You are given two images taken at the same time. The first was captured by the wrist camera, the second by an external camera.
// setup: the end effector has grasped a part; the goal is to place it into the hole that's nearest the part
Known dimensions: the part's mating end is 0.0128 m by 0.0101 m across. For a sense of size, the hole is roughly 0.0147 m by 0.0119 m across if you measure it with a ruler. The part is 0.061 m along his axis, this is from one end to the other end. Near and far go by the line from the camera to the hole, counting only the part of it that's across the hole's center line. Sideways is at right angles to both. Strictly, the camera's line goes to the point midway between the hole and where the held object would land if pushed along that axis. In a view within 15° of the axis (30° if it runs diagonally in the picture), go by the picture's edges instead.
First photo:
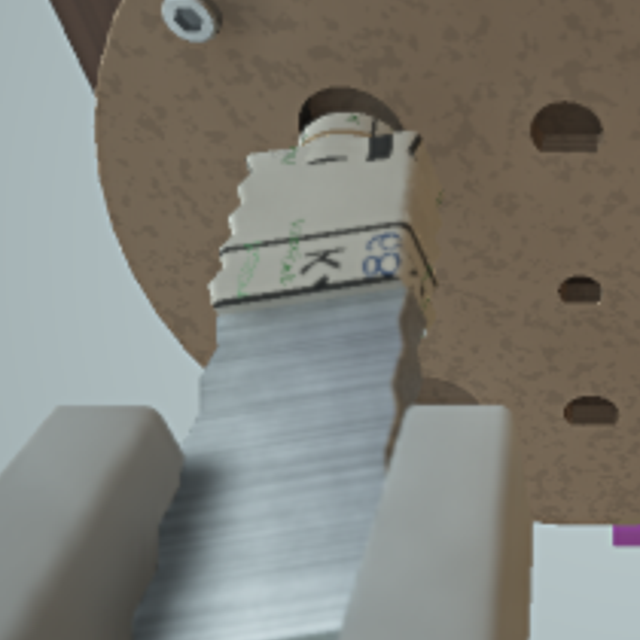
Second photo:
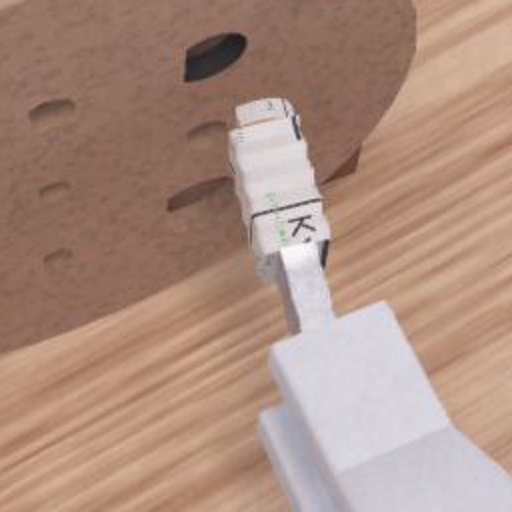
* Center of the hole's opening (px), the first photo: (352, 133)
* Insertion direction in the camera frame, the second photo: [-0.40, -0.78, 0.48]
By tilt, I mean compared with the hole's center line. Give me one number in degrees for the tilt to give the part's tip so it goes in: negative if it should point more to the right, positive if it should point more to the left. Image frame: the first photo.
-11°
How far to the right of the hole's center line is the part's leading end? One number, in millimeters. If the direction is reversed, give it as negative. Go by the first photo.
1.2
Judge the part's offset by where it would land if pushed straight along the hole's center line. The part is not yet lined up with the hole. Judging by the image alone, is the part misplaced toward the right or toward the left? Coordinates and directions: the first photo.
Toward the right
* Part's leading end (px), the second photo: (255, 112)
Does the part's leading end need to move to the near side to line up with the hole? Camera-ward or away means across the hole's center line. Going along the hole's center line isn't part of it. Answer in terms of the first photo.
No
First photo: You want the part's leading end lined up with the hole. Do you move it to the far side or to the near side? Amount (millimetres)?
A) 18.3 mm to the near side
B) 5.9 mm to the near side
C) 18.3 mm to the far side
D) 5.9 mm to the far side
D
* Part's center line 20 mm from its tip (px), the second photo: (284, 221)
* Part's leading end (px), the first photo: (354, 150)
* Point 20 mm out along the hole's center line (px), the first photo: (304, 220)
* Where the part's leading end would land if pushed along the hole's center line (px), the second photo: (230, 61)
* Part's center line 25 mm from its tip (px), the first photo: (327, 304)
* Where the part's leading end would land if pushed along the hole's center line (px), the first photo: (377, 107)
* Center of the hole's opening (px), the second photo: (209, 57)
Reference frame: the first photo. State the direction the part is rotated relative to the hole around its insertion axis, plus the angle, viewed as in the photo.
counterclockwise, 5°
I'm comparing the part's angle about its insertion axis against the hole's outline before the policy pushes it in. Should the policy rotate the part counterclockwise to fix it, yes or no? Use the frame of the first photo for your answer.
No.
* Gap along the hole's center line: 10.8 mm
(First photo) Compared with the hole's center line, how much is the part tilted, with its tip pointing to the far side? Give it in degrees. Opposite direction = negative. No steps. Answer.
-3
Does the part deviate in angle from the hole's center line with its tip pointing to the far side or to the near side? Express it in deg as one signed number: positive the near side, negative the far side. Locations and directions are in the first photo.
3
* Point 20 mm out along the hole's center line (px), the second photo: (256, 153)
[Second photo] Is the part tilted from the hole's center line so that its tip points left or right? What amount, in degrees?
Right, 11°
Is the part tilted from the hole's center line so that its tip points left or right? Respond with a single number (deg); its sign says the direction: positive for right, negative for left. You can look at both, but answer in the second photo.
11
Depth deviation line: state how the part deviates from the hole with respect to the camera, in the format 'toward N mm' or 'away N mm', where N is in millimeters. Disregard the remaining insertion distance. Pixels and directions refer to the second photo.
away 5.3 mm
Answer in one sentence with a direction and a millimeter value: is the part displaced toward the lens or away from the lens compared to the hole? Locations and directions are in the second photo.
It is displaced 5.3 mm away from the lens.
